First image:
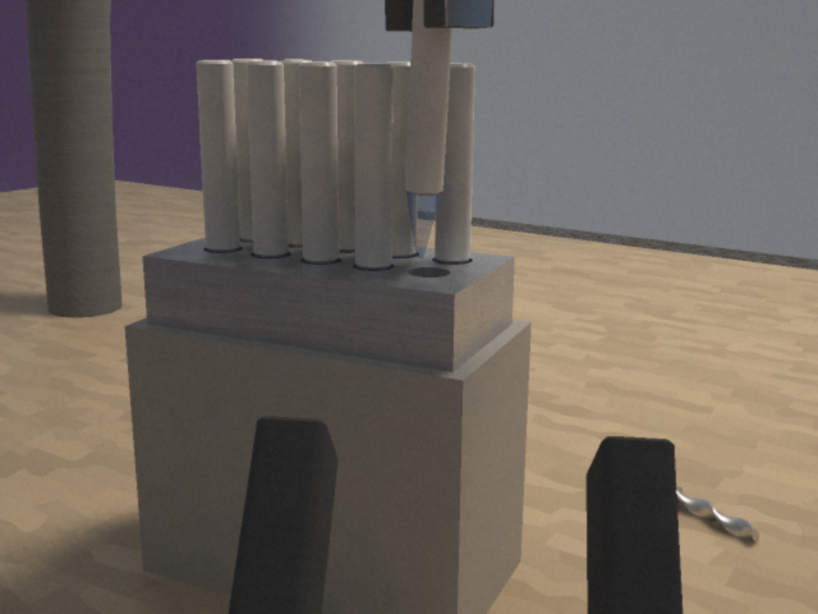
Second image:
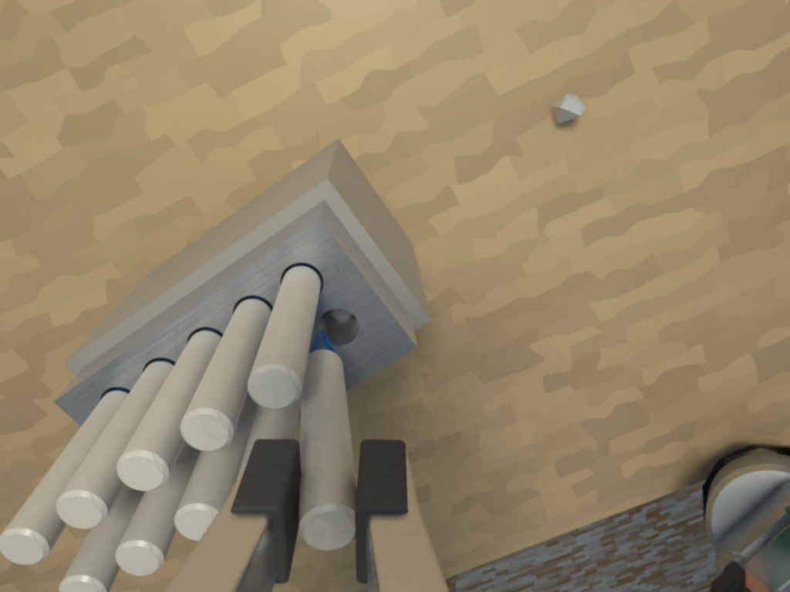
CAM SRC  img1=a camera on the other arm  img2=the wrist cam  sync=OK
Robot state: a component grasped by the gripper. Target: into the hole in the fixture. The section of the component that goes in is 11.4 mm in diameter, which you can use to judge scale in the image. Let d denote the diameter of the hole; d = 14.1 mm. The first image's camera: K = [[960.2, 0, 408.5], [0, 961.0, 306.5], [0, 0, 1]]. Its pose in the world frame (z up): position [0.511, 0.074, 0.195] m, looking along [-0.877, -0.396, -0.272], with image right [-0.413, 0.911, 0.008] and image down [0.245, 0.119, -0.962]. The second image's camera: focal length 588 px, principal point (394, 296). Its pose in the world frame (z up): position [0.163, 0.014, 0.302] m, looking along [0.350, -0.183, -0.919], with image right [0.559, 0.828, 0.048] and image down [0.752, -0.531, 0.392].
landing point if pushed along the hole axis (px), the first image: (419, 268)
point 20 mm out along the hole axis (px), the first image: (430, 211)
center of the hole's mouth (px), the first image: (429, 272)
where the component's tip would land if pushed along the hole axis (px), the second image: (321, 327)
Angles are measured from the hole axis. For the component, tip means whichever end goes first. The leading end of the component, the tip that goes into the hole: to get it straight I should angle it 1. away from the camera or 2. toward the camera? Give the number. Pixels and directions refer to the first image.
2
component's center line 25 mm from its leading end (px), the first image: (424, 182)
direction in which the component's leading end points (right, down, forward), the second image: [-0.14, -0.40, 0.91]
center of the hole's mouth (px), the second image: (338, 327)
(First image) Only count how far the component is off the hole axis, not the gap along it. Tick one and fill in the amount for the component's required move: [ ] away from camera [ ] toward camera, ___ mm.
Toward camera, 4.8 mm
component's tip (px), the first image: (420, 257)
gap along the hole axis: 3.9 mm
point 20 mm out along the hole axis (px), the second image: (335, 355)
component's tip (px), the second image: (320, 332)
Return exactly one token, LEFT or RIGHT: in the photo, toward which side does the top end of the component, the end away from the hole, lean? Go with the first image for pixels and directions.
RIGHT
